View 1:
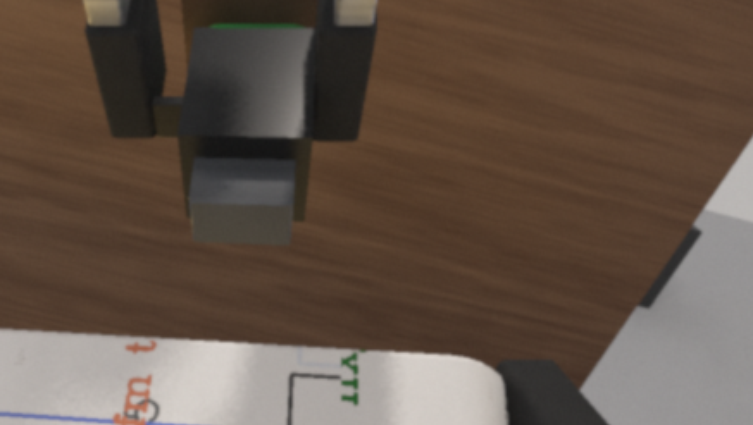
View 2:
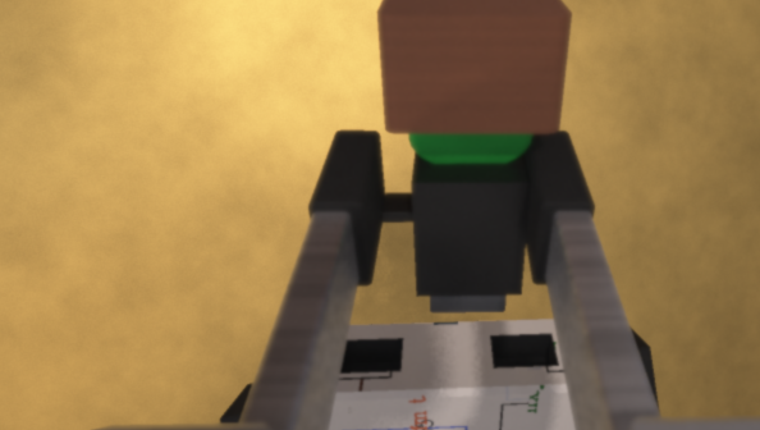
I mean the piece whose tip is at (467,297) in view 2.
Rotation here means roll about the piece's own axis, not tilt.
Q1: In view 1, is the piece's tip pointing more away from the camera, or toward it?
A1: toward

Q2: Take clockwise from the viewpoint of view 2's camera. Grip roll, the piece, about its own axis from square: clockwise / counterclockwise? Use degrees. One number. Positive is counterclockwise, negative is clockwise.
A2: 0
